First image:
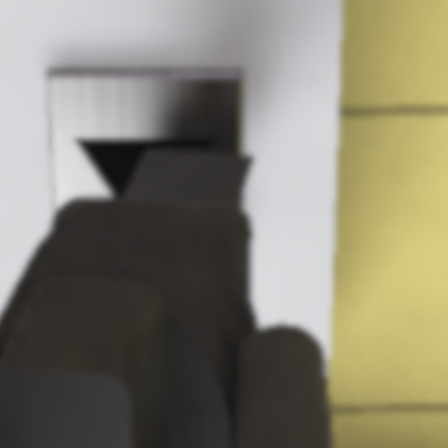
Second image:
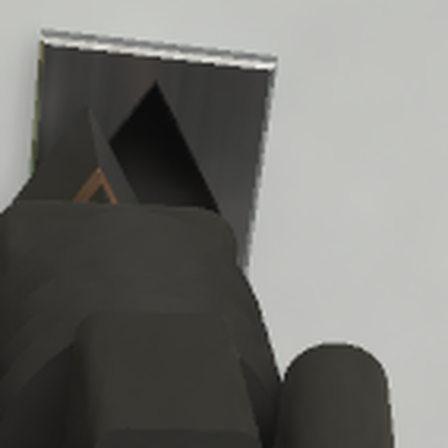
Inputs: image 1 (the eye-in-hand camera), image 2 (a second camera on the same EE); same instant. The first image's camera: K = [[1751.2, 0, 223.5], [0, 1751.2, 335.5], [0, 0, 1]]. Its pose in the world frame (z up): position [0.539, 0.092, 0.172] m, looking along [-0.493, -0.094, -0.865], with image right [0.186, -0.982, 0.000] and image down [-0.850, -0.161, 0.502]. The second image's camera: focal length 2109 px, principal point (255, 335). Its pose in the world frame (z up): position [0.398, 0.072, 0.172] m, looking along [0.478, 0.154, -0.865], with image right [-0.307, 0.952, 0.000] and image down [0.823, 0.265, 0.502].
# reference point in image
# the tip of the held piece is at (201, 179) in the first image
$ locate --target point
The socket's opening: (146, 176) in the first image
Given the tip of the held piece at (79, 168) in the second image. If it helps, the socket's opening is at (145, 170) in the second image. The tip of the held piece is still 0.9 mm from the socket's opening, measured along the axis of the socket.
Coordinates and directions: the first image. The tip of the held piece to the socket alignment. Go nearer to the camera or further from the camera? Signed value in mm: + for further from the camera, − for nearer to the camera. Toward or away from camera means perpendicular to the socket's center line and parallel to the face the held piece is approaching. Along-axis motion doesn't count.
0
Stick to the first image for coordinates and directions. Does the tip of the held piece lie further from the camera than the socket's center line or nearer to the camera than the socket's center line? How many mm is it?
0 mm
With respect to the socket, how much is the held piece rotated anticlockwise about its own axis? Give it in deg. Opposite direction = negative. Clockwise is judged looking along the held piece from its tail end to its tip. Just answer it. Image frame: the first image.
0
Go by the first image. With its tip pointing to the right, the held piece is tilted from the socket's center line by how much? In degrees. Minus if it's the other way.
9
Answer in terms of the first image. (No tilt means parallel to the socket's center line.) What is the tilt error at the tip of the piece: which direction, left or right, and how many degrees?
Right, 9°
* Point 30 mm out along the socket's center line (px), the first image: (132, 335)
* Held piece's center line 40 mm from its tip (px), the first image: (116, 403)
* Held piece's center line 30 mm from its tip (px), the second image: (114, 369)
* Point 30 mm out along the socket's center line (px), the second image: (125, 364)
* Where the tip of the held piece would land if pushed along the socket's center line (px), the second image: (80, 163)
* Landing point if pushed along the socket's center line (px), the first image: (201, 175)
